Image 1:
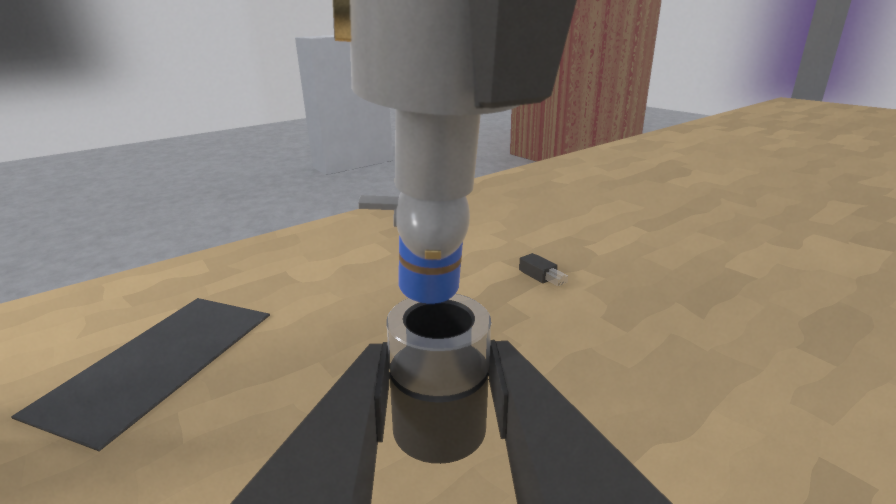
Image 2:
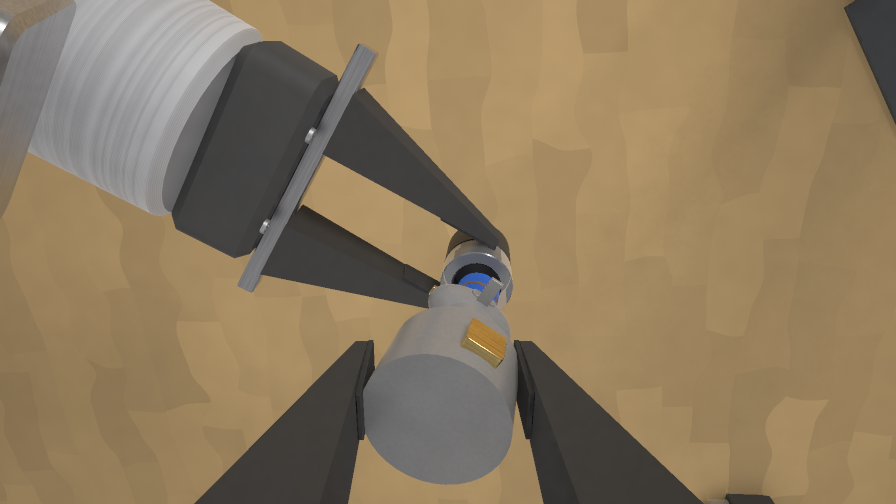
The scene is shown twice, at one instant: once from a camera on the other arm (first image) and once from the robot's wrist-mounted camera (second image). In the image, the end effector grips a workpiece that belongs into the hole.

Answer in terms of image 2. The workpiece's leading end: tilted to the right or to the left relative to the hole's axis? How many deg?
right, 6.5 degrees

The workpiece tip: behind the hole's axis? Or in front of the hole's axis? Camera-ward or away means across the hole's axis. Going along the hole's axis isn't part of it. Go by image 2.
in front

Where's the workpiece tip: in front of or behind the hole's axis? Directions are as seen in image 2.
in front
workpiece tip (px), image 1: (428, 286)
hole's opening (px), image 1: (438, 317)
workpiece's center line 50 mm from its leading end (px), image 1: (441, 56)
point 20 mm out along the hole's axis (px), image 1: (438, 241)
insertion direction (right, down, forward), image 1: [0.00, 0.90, 0.44]
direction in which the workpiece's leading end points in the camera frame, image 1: [-0.06, 0.85, 0.52]
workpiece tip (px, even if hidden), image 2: (478, 291)
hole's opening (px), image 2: (476, 286)
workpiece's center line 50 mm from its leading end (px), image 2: (448, 378)
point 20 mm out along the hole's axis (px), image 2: (474, 313)
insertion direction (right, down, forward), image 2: [0.08, -0.34, 0.94]
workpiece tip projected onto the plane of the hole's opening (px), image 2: (478, 280)
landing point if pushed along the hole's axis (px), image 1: (429, 318)
